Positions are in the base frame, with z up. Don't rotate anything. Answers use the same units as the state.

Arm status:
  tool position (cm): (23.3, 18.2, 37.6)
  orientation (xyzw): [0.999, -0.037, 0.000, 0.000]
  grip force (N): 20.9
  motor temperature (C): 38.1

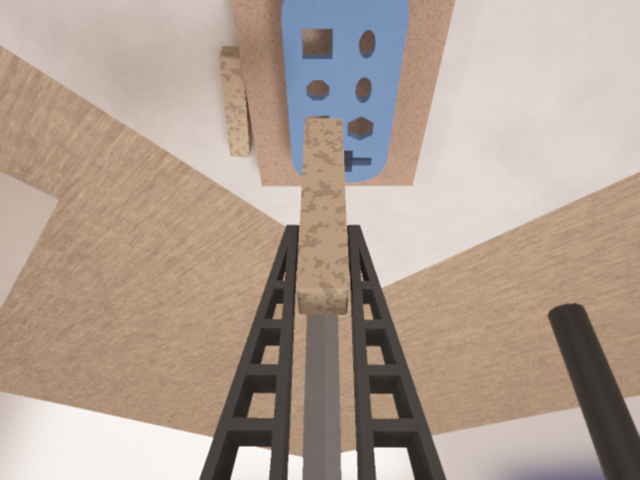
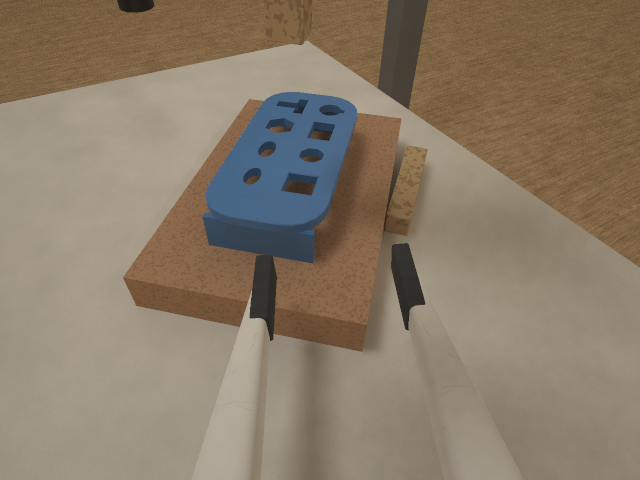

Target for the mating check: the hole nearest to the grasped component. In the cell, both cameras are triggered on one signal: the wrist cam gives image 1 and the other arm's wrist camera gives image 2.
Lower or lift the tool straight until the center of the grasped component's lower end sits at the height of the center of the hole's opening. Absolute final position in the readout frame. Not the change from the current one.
(23.3, 18.2, 30.5)
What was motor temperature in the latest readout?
38.1 C
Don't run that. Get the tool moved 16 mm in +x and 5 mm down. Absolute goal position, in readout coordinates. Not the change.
(24.9, 18.2, 37.1)
